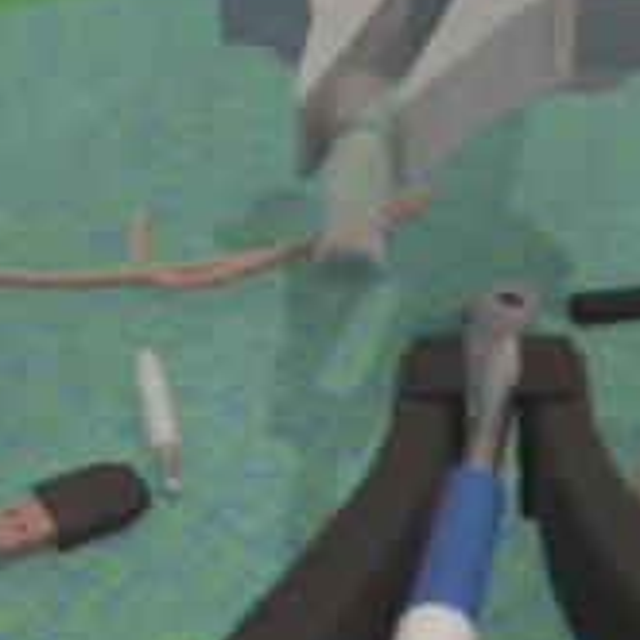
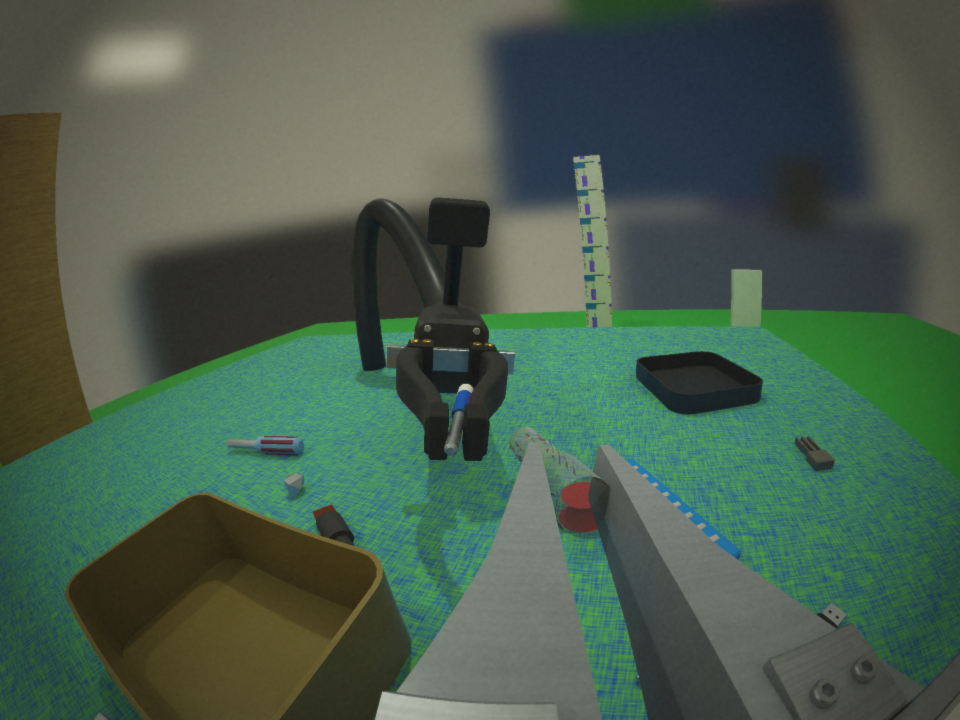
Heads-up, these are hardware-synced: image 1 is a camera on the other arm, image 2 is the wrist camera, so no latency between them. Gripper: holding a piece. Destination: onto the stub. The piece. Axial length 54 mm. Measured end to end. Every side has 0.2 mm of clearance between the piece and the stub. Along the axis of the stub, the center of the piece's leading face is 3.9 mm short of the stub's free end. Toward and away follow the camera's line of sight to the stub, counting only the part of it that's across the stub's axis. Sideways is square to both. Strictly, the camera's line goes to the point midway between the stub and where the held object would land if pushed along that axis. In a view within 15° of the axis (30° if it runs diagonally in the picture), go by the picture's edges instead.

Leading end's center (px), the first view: x=347, y=274
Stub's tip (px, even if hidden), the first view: x=510, y=350
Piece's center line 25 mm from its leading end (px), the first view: x=356, y=185
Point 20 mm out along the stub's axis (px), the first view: x=526, y=289
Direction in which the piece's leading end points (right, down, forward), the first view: [0.05, 0.48, -0.88]
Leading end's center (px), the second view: x=523, y=441
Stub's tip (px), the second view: x=450, y=451
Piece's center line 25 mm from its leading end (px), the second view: x=545, y=465
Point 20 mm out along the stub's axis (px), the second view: x=443, y=479
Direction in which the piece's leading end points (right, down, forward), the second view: [-0.16, -0.07, 0.99]
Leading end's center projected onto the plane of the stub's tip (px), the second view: x=523, y=436
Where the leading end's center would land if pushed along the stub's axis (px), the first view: x=340, y=285
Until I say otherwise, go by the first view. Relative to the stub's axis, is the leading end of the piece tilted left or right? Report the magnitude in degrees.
Right, 14°
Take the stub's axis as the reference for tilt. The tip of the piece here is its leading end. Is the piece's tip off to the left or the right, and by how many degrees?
The right, 14°
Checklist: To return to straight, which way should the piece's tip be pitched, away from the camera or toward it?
The tip should be pitched 7° toward the camera.
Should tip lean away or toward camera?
toward
